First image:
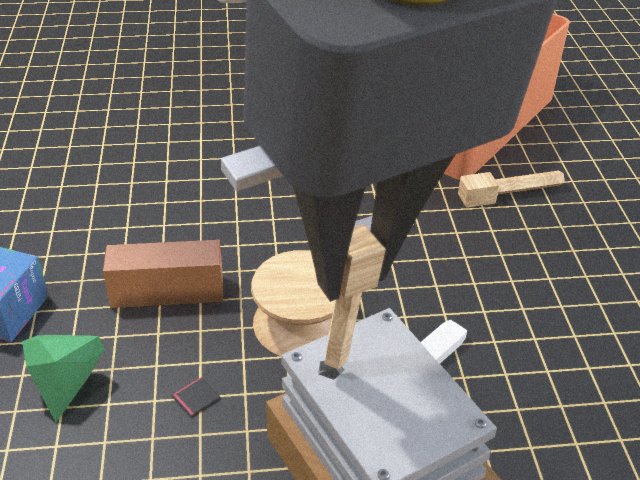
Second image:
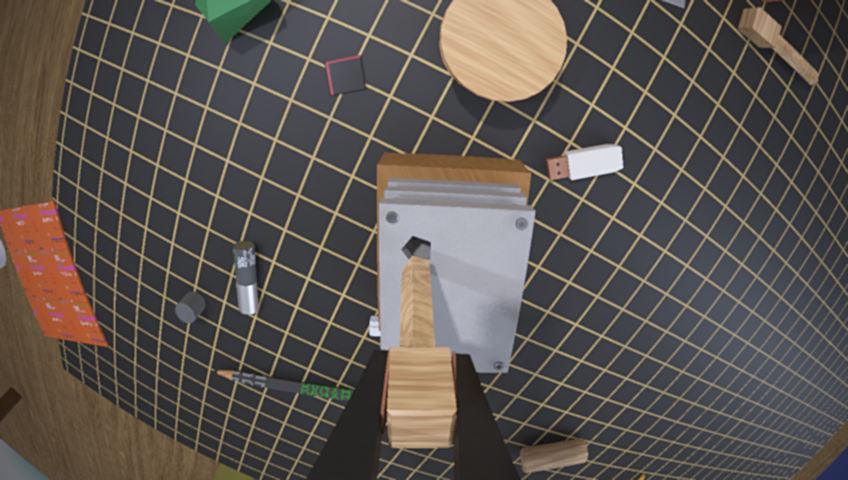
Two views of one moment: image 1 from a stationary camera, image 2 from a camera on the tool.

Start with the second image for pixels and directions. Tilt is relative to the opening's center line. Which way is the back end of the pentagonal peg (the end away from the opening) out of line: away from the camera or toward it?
Away from the camera
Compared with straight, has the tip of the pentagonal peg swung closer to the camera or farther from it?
closer
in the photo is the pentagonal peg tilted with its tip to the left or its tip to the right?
left
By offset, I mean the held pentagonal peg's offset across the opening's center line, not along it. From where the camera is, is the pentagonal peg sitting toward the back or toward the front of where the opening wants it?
back
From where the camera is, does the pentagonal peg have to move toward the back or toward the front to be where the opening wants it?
front
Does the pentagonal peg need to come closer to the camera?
Yes.
